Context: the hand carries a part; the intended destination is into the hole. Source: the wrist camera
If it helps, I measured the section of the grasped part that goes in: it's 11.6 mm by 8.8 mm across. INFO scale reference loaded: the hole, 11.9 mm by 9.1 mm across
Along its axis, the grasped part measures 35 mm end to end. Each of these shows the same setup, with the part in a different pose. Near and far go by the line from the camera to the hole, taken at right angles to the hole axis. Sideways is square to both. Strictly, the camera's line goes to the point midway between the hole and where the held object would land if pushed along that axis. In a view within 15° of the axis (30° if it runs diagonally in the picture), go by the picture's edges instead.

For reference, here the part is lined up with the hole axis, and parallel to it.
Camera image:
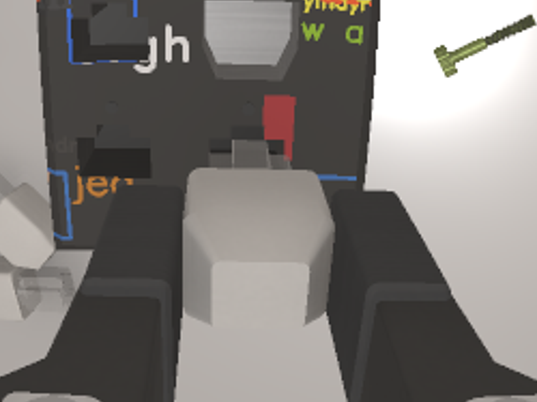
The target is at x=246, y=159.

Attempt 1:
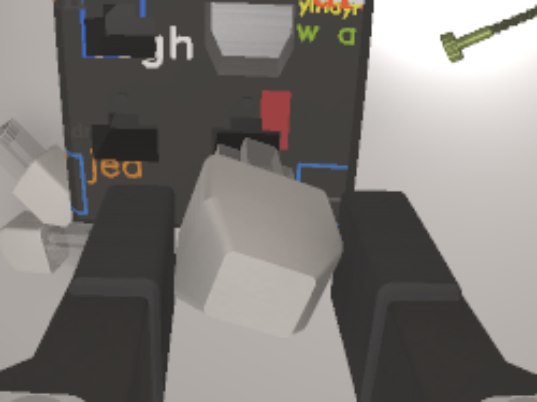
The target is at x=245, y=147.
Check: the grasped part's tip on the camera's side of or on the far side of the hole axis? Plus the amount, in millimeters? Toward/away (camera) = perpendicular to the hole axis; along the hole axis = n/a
2.8 mm to the camera's side

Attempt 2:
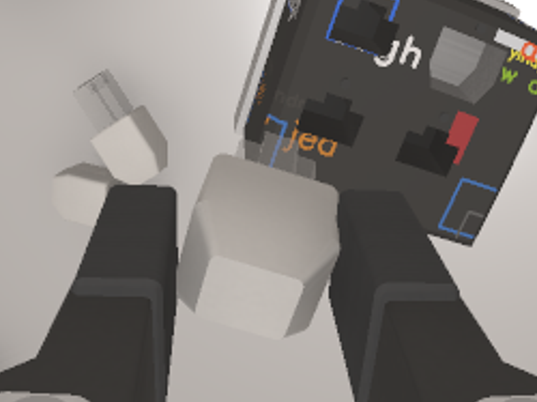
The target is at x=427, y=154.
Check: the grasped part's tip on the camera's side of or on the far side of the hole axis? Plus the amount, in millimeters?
23.2 mm to the camera's side

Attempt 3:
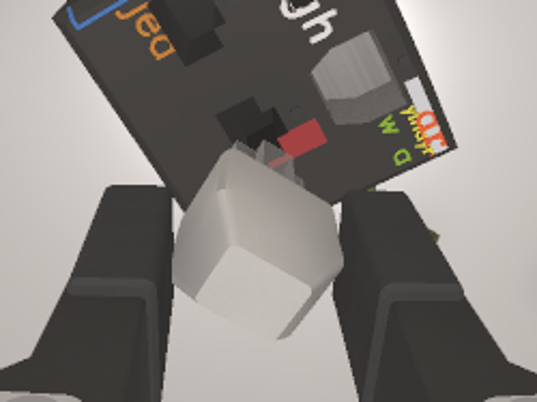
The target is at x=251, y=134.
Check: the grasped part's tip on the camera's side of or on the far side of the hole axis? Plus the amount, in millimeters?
1.8 mm to the far side

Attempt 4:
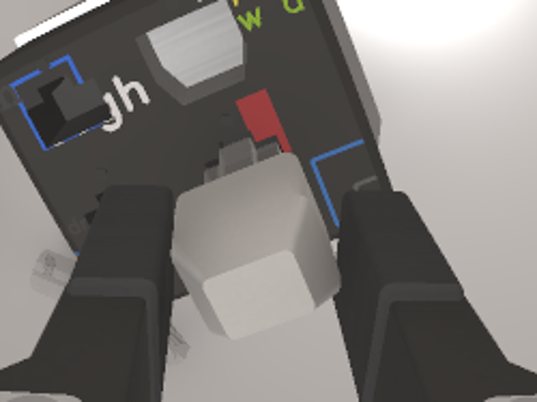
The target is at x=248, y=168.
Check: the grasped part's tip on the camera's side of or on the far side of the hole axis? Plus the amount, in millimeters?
0.0 mm
